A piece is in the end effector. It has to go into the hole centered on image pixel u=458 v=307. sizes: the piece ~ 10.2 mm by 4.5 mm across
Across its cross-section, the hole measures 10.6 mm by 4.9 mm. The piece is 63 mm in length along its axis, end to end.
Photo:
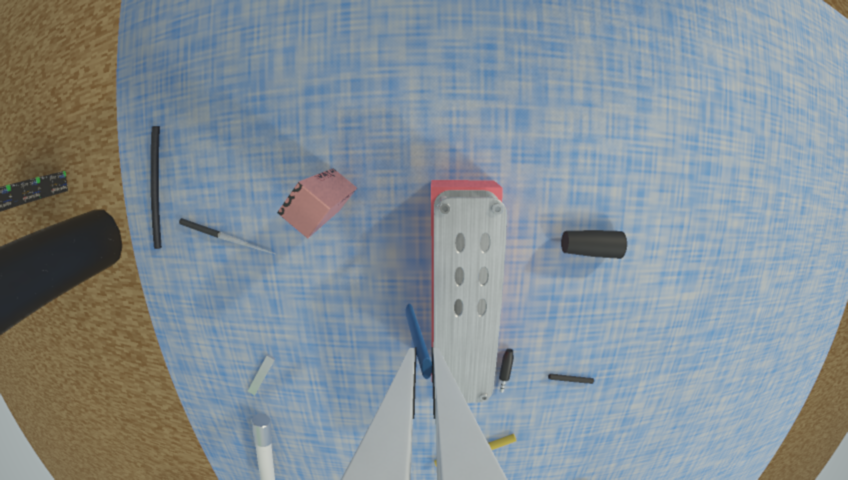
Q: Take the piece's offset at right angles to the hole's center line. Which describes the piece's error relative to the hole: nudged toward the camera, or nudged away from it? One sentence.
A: It's nudged away from the camera.
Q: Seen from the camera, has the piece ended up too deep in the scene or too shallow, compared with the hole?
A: Too deep
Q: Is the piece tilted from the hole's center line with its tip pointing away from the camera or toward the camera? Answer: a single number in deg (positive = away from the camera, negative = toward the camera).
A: 6
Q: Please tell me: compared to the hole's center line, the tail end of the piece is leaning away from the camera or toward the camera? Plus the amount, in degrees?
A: toward, 6°
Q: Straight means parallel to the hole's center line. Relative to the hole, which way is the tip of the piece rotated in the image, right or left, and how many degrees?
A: Left, 10 degrees
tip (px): (409, 311)
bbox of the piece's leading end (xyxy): [405, 303, 413, 320]
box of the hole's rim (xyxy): [453, 299, 462, 316]
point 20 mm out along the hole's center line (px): (460, 325)
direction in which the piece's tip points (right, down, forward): [-0.15, -0.18, 0.97]
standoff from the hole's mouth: 0.07 cm
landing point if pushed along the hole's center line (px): (409, 311)
